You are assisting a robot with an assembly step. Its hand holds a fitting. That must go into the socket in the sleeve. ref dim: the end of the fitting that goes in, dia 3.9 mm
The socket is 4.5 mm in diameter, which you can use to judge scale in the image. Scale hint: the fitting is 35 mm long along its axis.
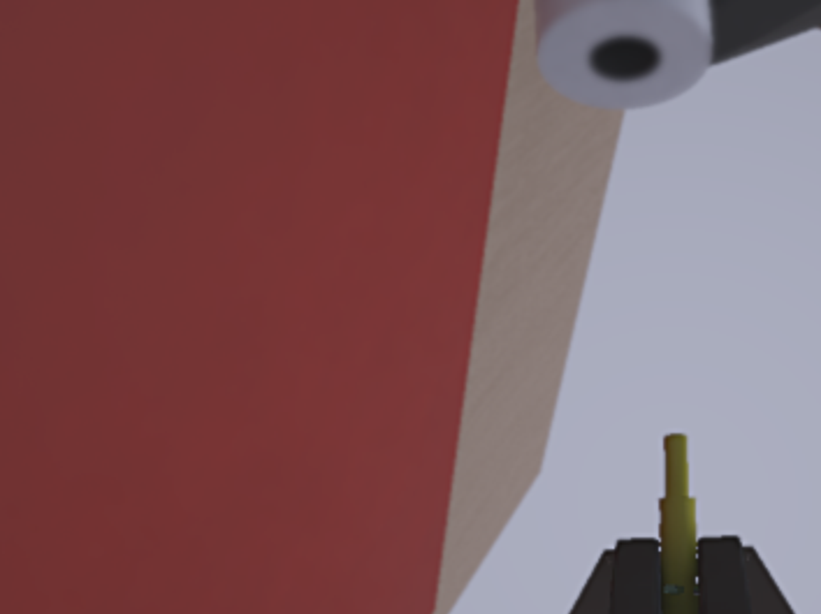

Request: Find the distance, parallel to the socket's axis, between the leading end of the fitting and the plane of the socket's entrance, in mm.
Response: 3.8 mm
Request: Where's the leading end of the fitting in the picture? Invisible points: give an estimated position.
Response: (675, 435)
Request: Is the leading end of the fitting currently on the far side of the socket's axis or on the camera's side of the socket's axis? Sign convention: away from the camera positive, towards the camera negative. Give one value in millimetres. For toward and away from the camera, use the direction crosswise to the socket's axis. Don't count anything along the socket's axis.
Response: 92.7
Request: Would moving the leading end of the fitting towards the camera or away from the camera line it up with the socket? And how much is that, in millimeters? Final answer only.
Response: towards, 92.7 mm
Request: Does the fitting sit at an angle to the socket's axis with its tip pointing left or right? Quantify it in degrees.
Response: right, 3°
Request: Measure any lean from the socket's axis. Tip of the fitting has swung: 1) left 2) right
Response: 2
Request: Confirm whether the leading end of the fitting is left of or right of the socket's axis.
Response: right
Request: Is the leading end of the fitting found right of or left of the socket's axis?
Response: right
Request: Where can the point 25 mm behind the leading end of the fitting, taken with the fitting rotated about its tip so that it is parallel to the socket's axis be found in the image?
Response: (686, 588)
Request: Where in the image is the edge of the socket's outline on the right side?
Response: (662, 56)
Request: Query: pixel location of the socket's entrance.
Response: (625, 59)
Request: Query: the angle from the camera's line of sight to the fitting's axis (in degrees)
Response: 78°
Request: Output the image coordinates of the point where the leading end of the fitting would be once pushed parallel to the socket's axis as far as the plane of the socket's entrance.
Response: (673, 413)
